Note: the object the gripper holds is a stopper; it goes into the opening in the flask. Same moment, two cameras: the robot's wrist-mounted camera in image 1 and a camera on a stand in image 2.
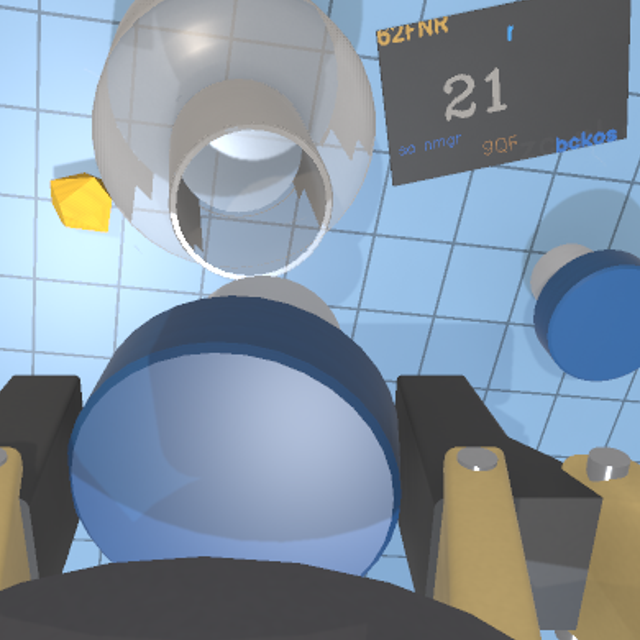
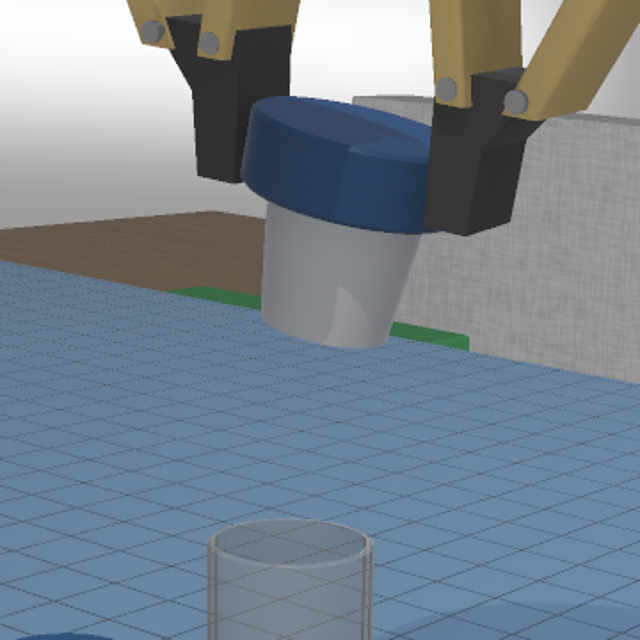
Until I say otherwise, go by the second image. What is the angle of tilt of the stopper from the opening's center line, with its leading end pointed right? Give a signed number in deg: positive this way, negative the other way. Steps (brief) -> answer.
Leading end at (324, 325)
30 mm back along its center line: (350, 190)
If it were straight, that would be at (327, 184)
The difference has a component of 23.4 px right
At about 4.81 px/mm, that's 23.4 / 4.81 = 4.9 mm
Its tail end leans asin(4.9 / 30) = 9° that way, so its leading end points left
Answer: -9
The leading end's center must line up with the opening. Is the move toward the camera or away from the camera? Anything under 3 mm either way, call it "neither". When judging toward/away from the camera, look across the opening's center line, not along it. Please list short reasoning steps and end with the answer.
The second image: leading end at (324, 325), opening at (291, 541)
The first image: leading end at (266, 347), opening at (251, 205)
Let g be the gap along the axis, d the offset away from the second image's camera, and s the offset to the right in the second image
s ≈ 6.4 mm
In the second image it looks 46.6 mm out along the axis: 0.96 g + 0.3 d = 46.6
In the first image it looks 24.5 mm out along the axis: 0.33 g + 0.88 d + 0.35 s = 24.5
Solving: g = 46.0 mm, d = 8.0 mm
Answer: toward
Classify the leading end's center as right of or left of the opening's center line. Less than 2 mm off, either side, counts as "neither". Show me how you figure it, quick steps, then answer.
Leading end at (324, 325), opening at (291, 541)
Gap along the axis ≈ 46.4 mm
Pushed straight in, it lands at (320, 531)
Its miss has a component of 29.5 px right
Scale that way ≈ 4.59 px/mm
Offset = 29.5 / 4.59 = 6.4 mm
Answer: right
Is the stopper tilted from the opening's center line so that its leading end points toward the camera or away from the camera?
away
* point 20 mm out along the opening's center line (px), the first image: (259, 239)
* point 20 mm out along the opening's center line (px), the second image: (292, 452)
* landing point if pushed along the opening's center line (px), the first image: (247, 249)
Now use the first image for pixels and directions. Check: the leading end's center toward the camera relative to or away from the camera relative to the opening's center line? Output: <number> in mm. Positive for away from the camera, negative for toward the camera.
+9.7
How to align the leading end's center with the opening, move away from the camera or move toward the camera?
toward
